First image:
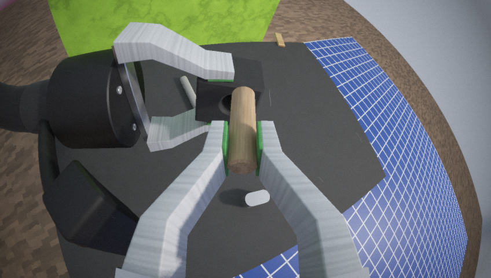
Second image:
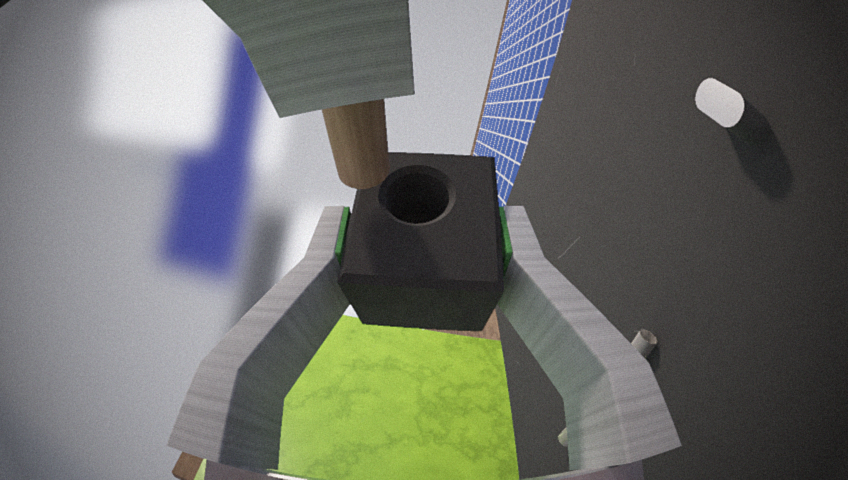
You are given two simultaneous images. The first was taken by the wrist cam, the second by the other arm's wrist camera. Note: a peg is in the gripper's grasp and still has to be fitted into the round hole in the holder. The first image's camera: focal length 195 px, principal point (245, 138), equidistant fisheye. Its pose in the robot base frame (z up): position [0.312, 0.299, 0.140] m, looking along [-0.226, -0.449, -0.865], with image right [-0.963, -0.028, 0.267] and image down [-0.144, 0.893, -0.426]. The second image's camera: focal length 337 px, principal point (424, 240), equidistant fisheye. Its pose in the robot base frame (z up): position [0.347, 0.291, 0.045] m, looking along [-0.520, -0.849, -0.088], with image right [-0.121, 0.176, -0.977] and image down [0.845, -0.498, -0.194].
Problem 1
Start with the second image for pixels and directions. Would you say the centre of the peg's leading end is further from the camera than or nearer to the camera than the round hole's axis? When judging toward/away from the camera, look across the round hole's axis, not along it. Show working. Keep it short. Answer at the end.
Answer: The second image: tip at (364, 171), round hole at (416, 193)
The first image: tip at (243, 93), round hole at (233, 105)
Let g be the gap along the axis, d the offset away from the second image's camera, and s the offset to the right in the second image
s ≈ -12.2 mm
In the second image it looks 5.9 mm out along the axis: 0.63 g + 0.77 d + 0.09 s = 5.9
In the first image it looks 5.1 mm across the axis (right is positive): 1.0 d + 0.09 s = 5.1
Solving: g = 3.5 mm, d = 6.2 mm
So: further

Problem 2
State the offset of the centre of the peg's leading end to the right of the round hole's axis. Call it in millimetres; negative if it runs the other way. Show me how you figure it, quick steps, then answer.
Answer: Tip at (364, 171), round hole at (416, 193)
Gap along the axis ≈ 3.5 mm
Pushed straight in, it lands at (366, 180)
Its miss has a component of 48.7 px to the left
Scale that way ≈ 4.01 px/mm
Offset = 48.7 / 4.01 = 12.1 mm
So: -12.1
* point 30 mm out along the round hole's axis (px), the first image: (231, 144)
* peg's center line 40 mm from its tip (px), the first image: (242, 155)
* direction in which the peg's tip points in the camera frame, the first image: [0.00, -0.81, 0.58]
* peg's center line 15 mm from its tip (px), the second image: (356, 125)
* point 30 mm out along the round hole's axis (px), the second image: (412, 89)
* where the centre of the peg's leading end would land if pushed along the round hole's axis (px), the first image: (243, 90)

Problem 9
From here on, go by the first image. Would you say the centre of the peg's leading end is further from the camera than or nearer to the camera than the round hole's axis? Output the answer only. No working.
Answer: nearer

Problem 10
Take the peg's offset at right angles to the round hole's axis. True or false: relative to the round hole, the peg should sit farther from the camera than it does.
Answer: True
